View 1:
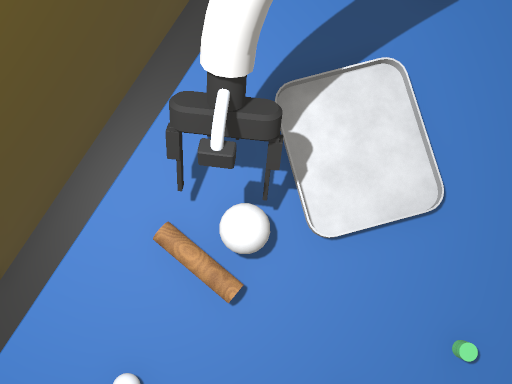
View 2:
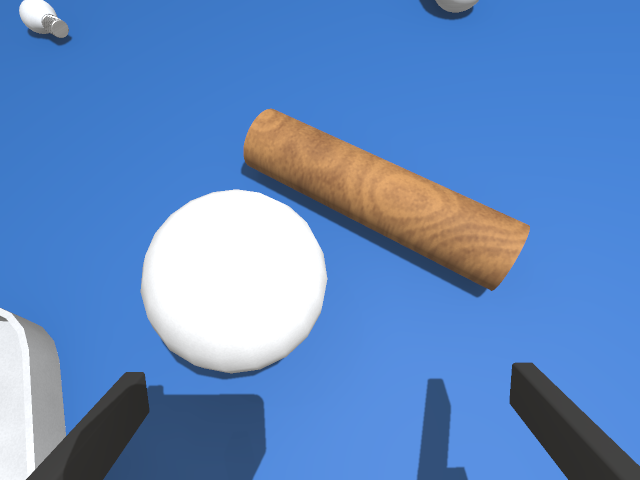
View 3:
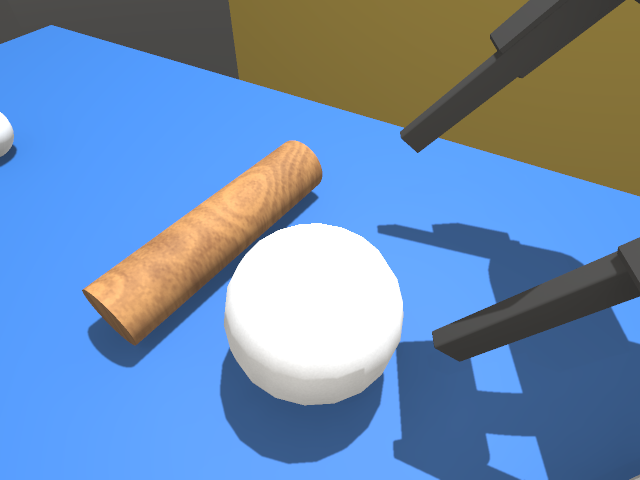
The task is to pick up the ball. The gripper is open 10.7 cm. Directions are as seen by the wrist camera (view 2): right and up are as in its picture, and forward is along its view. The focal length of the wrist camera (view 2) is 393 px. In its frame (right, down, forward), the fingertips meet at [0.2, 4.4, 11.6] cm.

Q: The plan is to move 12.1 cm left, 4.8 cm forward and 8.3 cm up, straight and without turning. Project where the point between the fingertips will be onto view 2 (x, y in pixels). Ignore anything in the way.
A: [36, 145]

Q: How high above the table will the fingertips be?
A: 5.3 cm

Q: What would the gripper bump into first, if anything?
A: The ball

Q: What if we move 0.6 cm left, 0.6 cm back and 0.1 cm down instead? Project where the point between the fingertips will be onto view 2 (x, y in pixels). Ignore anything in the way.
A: [308, 399]

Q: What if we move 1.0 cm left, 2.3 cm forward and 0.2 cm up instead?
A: [297, 356]

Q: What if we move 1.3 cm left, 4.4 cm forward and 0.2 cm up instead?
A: [295, 343]

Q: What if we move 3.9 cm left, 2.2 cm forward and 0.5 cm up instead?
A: [216, 349]
